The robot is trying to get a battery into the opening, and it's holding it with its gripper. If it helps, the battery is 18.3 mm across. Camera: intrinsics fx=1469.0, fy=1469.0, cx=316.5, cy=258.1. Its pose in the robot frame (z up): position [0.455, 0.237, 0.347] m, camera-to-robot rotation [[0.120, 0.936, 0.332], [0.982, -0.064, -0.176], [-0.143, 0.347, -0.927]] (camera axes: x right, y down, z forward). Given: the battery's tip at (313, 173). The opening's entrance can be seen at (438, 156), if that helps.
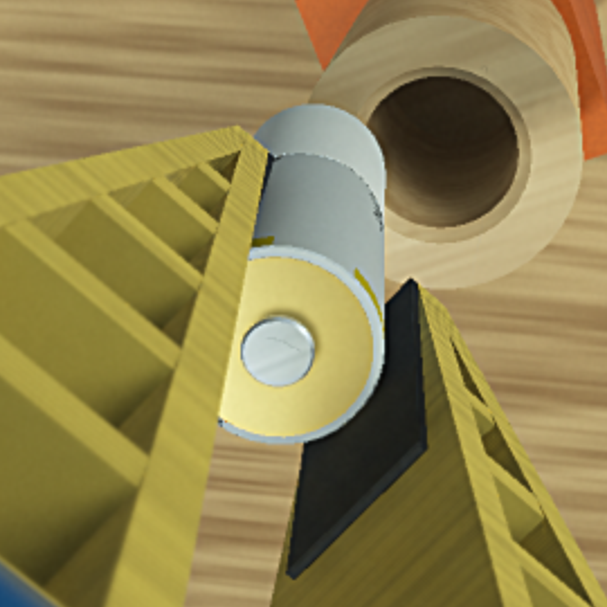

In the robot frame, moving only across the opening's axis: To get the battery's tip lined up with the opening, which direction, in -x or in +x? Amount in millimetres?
+x, 0.5 mm
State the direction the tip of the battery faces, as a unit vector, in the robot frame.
[0.05, -0.11, -0.99]
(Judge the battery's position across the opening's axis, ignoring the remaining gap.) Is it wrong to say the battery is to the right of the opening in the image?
Yes
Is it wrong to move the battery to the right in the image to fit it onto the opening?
No
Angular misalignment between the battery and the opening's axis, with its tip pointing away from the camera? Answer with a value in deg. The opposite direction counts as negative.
+5
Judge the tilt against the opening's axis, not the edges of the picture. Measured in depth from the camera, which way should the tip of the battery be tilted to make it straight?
Toward the camera
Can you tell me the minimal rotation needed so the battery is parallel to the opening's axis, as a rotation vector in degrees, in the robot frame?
[6, 3, 0]
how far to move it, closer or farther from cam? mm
closer, 6.3 mm
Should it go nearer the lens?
Yes
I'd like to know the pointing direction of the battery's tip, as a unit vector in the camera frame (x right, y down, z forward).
[0.05, -0.29, 0.96]
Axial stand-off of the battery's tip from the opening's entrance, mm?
4.9 mm
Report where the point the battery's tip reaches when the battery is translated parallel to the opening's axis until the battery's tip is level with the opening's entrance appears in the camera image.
(319, 162)
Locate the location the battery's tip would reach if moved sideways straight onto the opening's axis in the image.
(436, 167)
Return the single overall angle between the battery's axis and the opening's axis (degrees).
7 degrees
